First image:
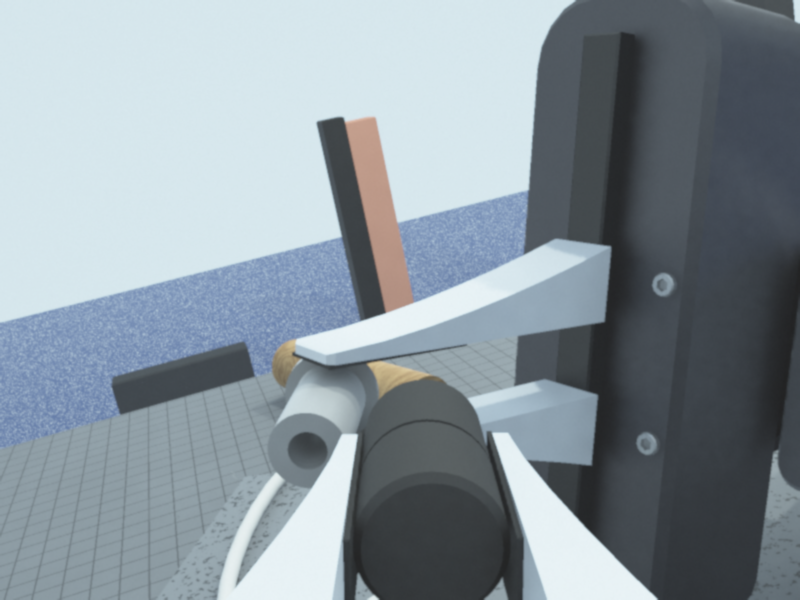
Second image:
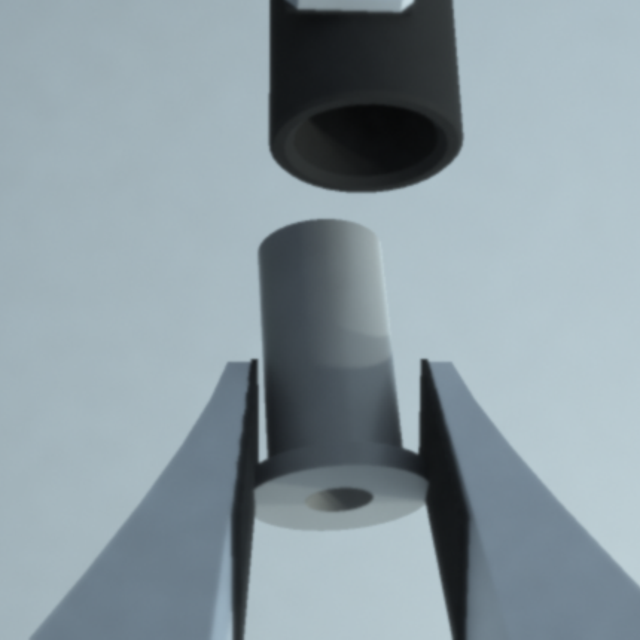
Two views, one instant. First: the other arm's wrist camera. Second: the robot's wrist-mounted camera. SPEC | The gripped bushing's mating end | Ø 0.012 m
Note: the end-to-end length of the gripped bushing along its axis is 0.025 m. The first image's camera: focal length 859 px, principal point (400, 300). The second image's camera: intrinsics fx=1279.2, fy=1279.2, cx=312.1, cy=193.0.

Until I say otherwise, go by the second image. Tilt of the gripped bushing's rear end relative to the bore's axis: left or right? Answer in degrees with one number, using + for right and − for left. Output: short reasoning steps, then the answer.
Tip at (319, 251)
20 mm back along its center line: (334, 447)
If it were straight, that would be at (322, 453)
The difference has a component of 13.0 px right
At about 11.31 px/mm, that's 13.0 / 11.31 = 1.1 mm
Its rear end leans asin(1.1 / 20) = 3° that way, so its tip points left
=> 3

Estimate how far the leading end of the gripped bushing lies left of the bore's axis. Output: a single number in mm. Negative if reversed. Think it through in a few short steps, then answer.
Tip at (319, 251), bore at (366, 148)
Gap along the axis ≈ 1.6 mm
Pushed straight in, it lands at (319, 237)
Its miss has a component of 48.8 px left
Scale that way ≈ 10.95 px/mm
Offset = 48.8 / 10.95 = 4.5 mm
=> 4.5

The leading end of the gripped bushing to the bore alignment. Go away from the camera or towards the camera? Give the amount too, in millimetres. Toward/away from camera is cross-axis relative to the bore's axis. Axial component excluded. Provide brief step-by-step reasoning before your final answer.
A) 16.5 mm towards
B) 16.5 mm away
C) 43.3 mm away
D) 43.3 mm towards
The second image: tip at (319, 251), bore at (366, 148)
The first image: tip at (307, 450), bore at (423, 434)
Let g be the gap along the axis, d the offset away from the second image's camera, and s the offset to the right in the second image
s ≈ -4.5 mm
In the second image it looks 9.8 mm out along the axis: 0.86 g + 0.51 d + 0.01 s = 9.8
In the first image it looks -17.1 mm across the axis (right is positive): -0.99 d + 0.16 s = -17.1
Solving: g = 1.6 mm, d = 16.5 mm
=> A

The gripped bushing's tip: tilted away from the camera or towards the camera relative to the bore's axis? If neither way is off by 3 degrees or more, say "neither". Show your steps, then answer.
If it were straight, the gripped bushing would be seen about 64° from end-on
It's seen about 60° from end-on
Its rear end leans 64 - 60 = 4° towards the camera, so its tip points away from the camera
=> Away
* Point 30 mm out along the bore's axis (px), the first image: (418, 376)
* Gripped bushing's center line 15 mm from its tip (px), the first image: (324, 413)
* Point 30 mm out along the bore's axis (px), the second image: (378, 494)
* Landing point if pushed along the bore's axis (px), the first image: (306, 454)
